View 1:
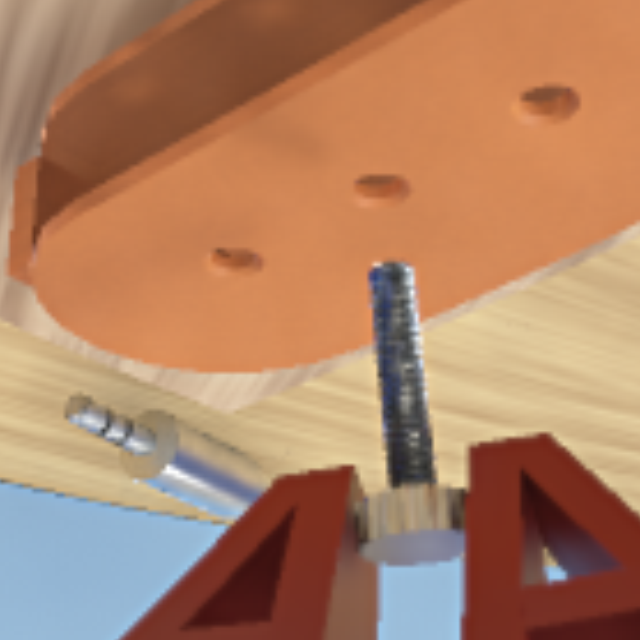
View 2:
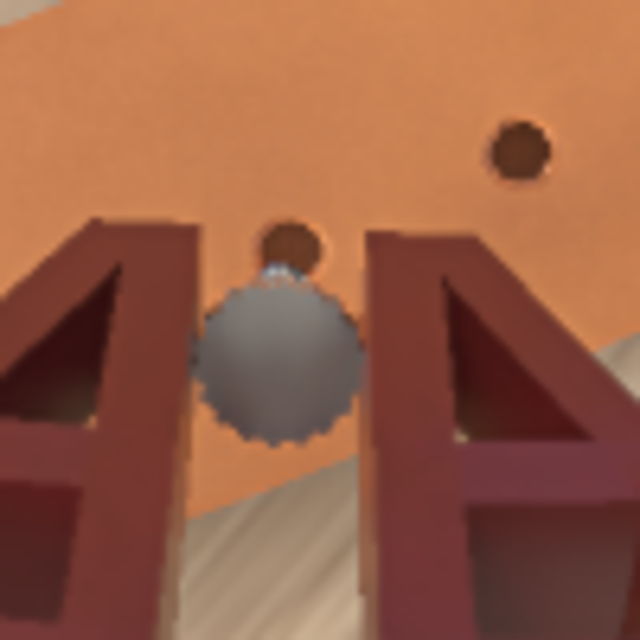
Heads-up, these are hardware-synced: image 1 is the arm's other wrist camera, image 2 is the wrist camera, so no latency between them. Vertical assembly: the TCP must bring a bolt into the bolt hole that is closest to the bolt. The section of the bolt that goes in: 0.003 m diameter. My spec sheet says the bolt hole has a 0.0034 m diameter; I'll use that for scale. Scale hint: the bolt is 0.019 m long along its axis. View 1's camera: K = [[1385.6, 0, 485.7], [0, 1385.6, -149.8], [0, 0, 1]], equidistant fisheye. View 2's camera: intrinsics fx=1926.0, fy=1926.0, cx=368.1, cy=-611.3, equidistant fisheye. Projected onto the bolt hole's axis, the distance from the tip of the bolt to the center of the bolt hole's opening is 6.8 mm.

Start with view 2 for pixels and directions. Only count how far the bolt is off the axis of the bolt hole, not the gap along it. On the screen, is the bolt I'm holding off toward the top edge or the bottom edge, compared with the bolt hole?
bottom
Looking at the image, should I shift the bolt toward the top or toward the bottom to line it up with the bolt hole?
Shift it toward the top of the image.
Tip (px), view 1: (390, 270)
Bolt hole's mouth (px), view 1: (379, 191)
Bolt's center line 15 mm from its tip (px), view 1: (413, 487)
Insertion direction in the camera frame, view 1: [-0.12, -0.69, 0.71]
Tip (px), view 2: (281, 290)
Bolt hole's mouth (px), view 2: (291, 253)
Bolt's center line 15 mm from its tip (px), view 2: (279, 348)
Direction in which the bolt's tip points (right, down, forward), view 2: [-0.04, 0.29, 0.96]
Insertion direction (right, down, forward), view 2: [-0.04, 0.29, 0.96]
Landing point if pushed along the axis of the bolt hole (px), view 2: (282, 270)
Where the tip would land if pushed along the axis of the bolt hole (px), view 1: (382, 182)
